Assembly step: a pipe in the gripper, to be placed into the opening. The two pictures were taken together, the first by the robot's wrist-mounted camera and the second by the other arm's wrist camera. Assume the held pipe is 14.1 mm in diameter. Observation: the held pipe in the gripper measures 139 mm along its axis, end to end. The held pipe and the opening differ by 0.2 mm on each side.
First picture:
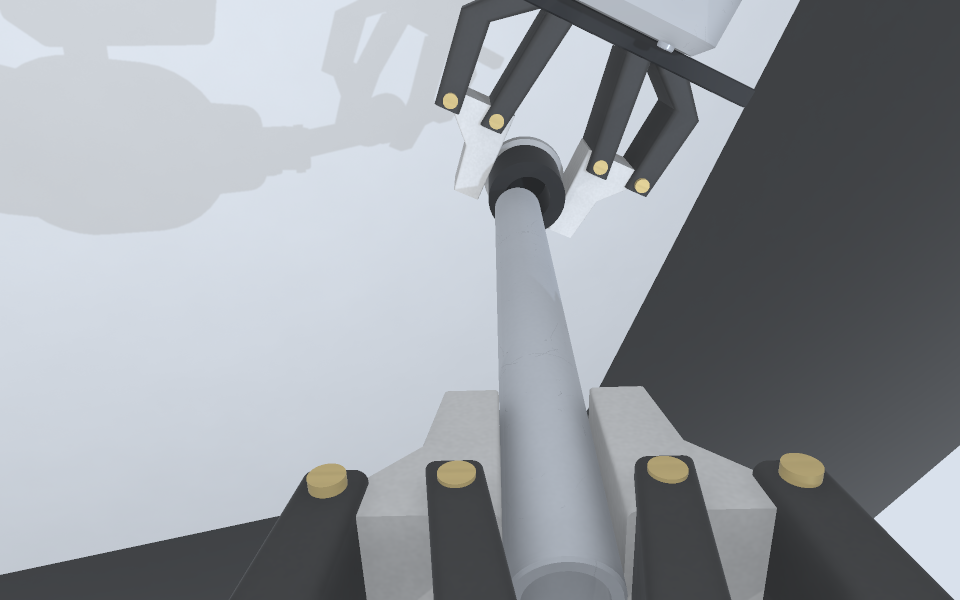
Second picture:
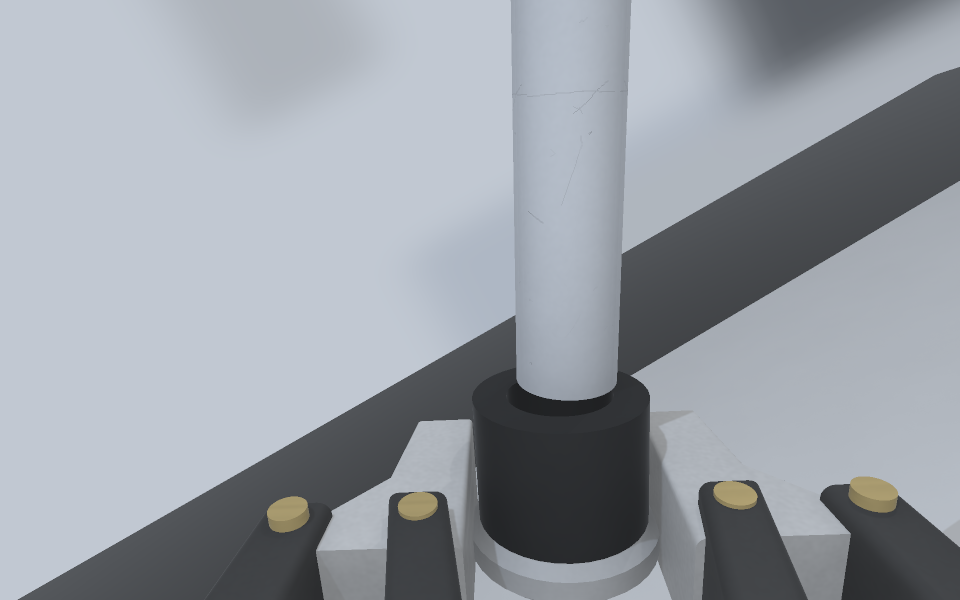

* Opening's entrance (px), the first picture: (526, 199)
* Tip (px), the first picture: (517, 209)
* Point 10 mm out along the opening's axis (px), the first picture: (528, 211)
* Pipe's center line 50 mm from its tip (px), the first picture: (525, 276)
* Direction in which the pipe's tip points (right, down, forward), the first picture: [0.01, -0.45, 0.89]
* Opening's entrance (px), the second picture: (559, 393)
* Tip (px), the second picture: (566, 377)
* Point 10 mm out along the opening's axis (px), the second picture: (557, 323)
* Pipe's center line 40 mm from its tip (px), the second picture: (569, 79)
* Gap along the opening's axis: 0.0006 m
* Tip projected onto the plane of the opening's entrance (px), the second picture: (566, 381)
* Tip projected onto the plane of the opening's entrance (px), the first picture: (517, 208)

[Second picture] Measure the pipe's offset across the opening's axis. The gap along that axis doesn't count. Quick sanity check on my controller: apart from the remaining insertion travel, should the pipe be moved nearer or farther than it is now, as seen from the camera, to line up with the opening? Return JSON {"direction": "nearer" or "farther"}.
{"direction": "nearer"}

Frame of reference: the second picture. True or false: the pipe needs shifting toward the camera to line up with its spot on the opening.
True

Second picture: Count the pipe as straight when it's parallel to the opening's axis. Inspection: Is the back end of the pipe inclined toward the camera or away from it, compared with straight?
The back end is inclined 2.9° toward the camera.

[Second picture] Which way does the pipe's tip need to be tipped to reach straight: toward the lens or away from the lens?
Toward the lens, by 2.9°.

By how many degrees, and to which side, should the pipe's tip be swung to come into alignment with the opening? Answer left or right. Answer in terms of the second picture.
1.8 degrees, right

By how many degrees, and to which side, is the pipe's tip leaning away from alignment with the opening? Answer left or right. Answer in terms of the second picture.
1.8 degrees, left

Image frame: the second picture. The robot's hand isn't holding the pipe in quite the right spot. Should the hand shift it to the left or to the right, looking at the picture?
It should shift it to the left.

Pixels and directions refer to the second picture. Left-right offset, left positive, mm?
-1.0 mm

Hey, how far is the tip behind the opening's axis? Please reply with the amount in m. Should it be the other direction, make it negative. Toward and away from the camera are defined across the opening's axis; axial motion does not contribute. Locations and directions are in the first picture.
+0.0027

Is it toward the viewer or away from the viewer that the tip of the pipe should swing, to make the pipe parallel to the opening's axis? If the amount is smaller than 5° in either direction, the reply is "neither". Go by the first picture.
neither

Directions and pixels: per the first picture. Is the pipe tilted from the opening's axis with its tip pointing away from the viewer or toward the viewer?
Away
